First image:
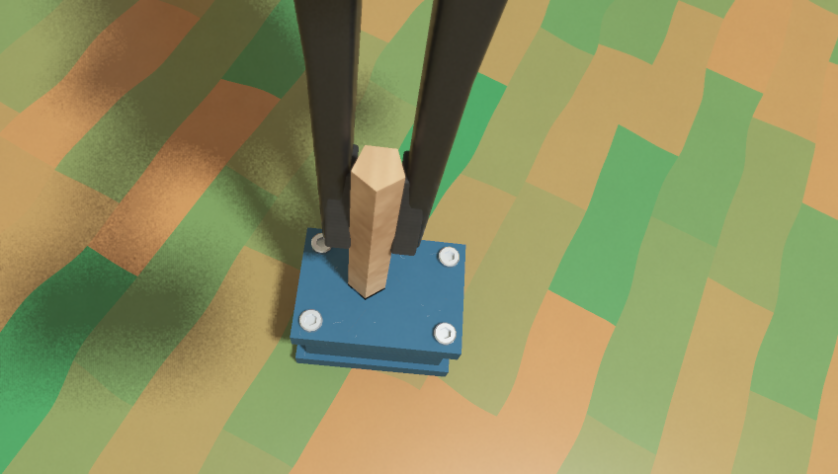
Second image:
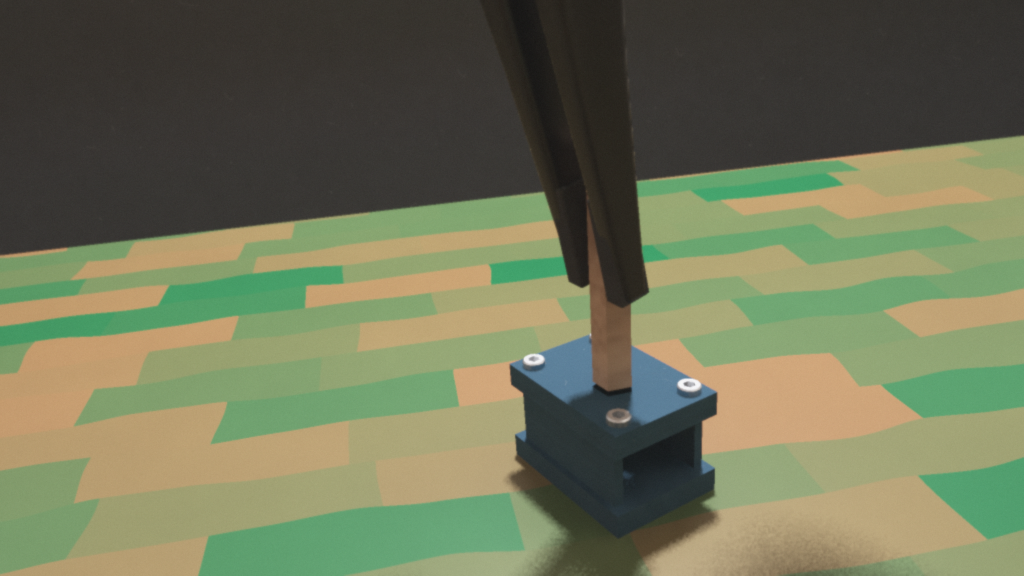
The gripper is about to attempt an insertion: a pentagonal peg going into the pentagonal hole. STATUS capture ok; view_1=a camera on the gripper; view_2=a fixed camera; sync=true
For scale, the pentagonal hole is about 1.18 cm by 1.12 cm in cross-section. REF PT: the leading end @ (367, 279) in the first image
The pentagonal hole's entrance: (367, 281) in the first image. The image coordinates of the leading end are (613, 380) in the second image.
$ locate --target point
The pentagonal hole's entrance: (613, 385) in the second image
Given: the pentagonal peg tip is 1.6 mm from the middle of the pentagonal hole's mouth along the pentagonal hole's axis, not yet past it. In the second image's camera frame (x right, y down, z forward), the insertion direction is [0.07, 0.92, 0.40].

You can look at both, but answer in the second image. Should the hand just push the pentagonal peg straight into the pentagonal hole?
Yes. It's lined up and straight, so guide it straight in.
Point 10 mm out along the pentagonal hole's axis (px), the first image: (368, 269)
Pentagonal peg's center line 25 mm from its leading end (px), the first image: (370, 248)
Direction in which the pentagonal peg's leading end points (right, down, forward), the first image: [-0.11, 0.42, 0.90]
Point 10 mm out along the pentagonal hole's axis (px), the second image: (613, 355)
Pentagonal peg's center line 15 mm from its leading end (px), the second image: (612, 334)
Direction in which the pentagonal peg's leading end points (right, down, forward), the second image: [0.07, 0.92, 0.40]
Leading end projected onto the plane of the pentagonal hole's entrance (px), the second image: (613, 385)
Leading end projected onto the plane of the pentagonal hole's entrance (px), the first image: (367, 281)
